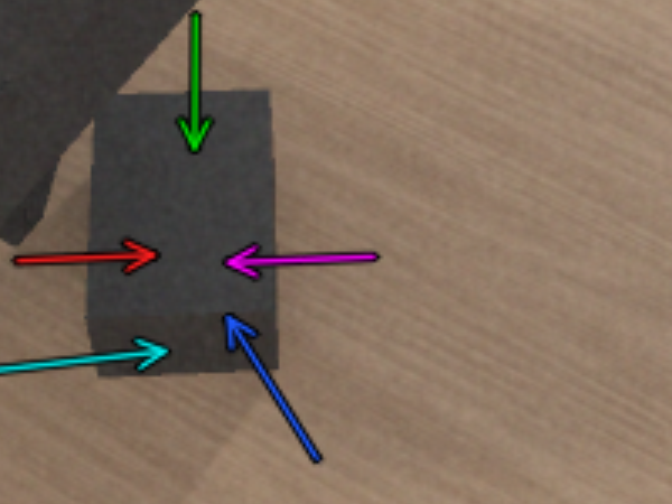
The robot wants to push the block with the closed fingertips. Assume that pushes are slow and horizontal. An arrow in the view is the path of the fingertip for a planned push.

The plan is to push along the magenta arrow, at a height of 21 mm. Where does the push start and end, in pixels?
From (374, 256) to (229, 262)

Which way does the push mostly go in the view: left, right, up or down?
left

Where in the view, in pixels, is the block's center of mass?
(185, 230)

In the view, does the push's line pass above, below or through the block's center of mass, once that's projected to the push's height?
Below it

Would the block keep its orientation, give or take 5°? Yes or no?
No
